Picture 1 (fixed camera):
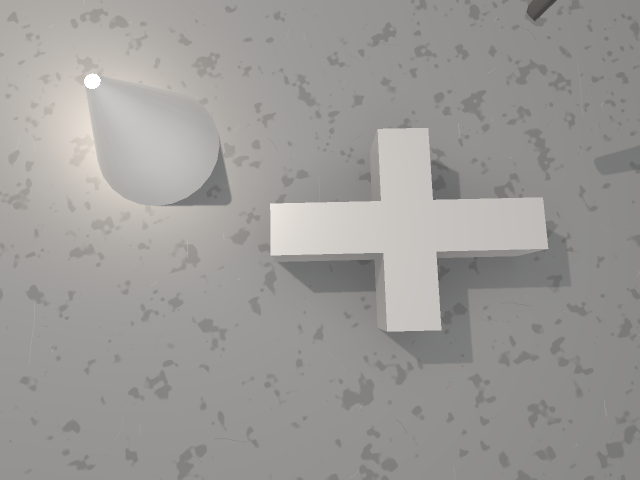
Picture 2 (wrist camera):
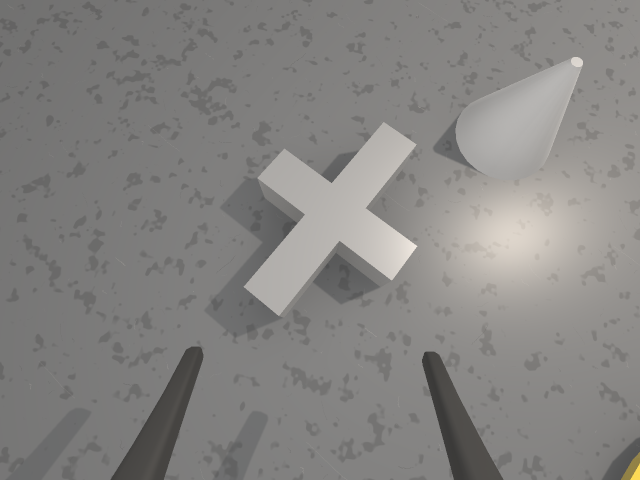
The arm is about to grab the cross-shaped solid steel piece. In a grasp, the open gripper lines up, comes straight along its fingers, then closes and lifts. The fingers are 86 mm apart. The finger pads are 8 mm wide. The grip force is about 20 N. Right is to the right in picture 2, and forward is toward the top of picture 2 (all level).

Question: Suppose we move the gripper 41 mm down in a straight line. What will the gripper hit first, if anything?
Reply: Nothing
